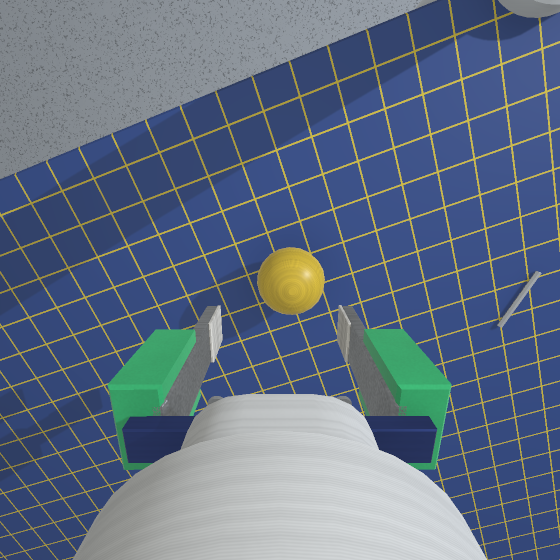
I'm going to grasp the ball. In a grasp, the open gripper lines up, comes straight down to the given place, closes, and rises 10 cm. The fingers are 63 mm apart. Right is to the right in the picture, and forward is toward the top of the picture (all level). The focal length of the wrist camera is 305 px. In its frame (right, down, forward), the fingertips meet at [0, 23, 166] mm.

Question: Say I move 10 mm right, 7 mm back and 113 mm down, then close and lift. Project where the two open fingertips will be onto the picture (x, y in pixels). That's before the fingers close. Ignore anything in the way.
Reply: [256, 277] and [325, 277]

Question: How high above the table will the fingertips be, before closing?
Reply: 5 mm

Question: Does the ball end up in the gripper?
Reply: Yes.

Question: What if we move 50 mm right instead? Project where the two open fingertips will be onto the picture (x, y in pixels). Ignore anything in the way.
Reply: [313, 322] and [429, 322]

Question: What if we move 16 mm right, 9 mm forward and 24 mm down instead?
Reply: [253, 293] and [357, 293]

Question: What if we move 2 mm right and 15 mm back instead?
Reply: [226, 347] and [339, 347]

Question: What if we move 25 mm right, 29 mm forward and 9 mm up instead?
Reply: [266, 276] and [395, 276]

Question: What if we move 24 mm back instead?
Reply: [224, 361] and [335, 361]

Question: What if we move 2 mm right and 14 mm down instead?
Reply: [229, 312] and [336, 312]

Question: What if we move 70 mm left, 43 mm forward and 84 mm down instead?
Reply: [146, 224] and [228, 224]

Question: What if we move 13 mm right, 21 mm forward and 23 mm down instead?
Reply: [248, 274] and [354, 274]
